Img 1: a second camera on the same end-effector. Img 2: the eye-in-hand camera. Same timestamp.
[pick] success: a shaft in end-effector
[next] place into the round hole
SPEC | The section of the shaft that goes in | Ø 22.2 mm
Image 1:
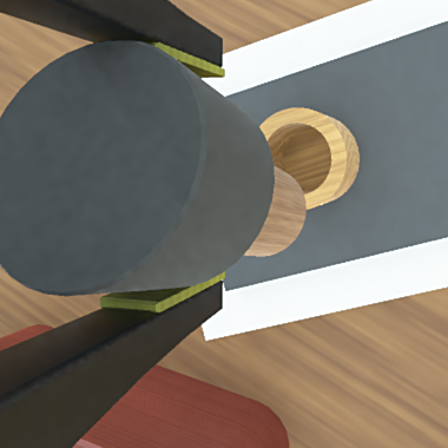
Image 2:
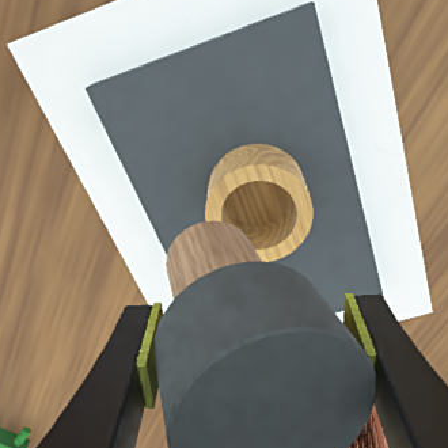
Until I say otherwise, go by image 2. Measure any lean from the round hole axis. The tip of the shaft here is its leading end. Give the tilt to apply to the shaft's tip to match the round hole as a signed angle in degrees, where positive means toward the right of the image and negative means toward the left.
+14°
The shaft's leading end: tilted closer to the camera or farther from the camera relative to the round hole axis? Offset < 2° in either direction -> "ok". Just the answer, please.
Farther
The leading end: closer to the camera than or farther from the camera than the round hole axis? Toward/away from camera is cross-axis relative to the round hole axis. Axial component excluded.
Farther
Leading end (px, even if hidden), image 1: (267, 212)
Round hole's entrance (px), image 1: (296, 159)
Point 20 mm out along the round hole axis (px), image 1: (269, 158)
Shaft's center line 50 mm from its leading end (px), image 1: (115, 166)
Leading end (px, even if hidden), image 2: (208, 257)
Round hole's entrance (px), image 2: (259, 216)
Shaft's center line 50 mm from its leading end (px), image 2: (268, 397)
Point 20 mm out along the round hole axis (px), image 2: (262, 249)
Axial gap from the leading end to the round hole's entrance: 22.3 mm
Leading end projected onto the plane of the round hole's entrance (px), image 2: (212, 220)
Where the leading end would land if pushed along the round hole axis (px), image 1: (297, 203)
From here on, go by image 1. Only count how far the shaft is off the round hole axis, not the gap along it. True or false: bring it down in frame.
False
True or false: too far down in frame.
True
